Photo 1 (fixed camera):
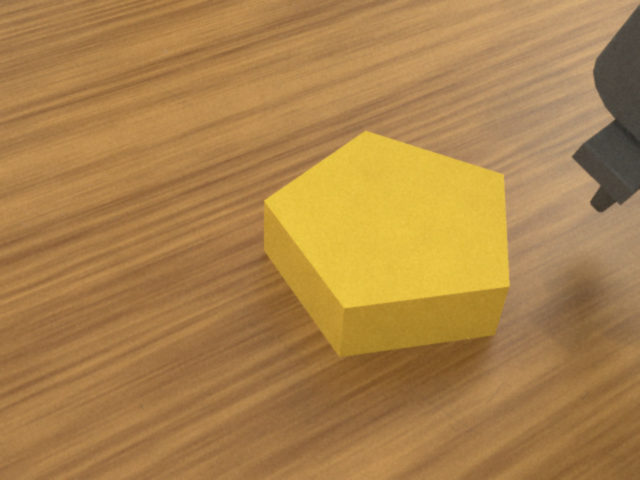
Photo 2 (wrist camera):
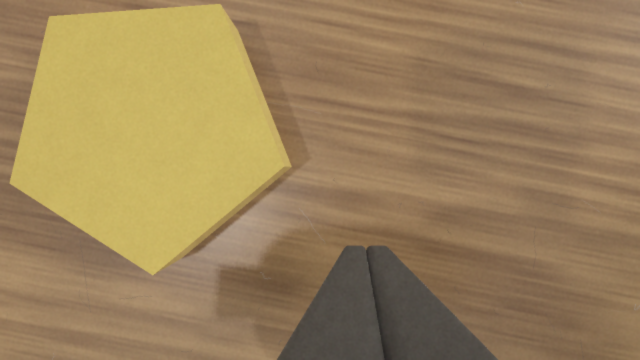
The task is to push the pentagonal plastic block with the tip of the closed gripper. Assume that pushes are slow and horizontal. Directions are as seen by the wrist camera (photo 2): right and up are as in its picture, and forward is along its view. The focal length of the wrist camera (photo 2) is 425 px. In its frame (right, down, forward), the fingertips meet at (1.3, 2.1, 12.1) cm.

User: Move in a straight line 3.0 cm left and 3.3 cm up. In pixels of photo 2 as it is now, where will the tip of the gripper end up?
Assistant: (259, 135)

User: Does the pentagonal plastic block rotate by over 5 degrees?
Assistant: Yes.
